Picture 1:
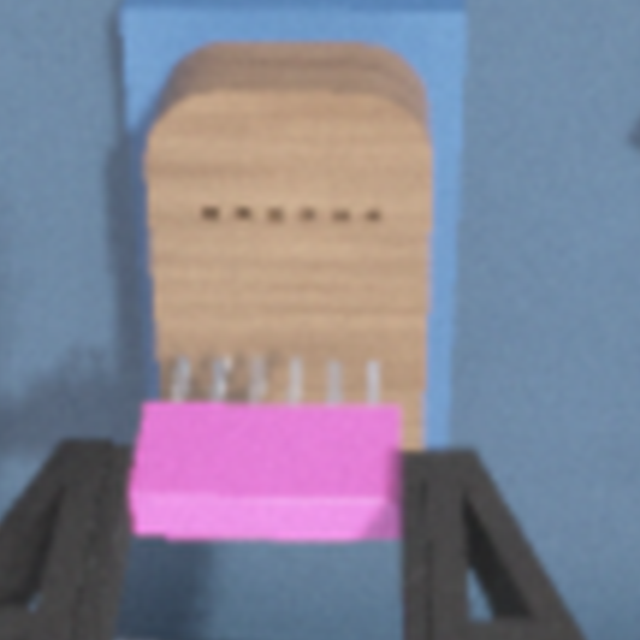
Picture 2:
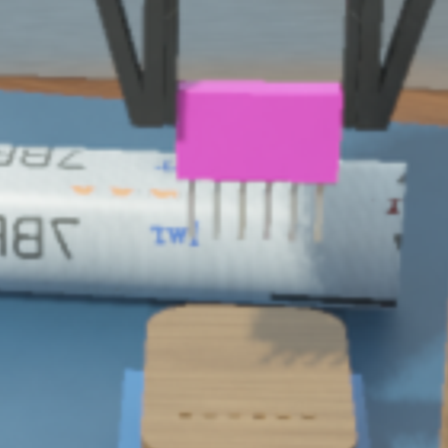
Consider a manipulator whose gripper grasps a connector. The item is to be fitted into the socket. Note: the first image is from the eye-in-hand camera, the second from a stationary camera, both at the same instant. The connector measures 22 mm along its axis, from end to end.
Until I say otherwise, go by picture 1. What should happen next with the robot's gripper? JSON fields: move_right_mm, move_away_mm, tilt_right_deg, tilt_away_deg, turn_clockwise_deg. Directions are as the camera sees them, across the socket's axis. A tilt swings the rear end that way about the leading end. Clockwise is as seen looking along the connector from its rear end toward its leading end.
{"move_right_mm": 0.1, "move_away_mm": -0.1, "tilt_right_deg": 0, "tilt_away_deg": -1, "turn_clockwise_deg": 0}

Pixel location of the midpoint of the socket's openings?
(291, 216)

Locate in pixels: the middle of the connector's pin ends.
(277, 363)

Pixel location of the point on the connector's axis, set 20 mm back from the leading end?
(266, 506)

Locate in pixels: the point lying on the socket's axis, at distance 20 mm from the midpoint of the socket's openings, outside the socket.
(282, 321)

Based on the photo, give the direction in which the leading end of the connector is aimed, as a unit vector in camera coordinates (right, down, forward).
[0.00, -0.42, 0.91]

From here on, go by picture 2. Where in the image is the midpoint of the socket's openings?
(247, 415)

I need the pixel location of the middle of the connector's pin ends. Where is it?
(254, 238)

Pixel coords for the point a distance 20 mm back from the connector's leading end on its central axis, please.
(259, 98)

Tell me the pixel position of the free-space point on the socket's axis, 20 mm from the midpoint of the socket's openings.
(251, 285)

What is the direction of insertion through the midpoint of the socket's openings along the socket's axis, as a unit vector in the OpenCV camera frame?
[0.00, 0.88, 0.47]

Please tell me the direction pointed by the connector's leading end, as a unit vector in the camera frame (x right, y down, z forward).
[0.00, 0.89, 0.46]

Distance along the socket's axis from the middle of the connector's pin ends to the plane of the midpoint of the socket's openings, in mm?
26.8 mm

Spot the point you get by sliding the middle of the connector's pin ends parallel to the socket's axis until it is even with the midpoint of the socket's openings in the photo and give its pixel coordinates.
(247, 415)

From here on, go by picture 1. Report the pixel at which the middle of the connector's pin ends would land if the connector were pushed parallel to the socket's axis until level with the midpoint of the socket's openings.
(290, 216)
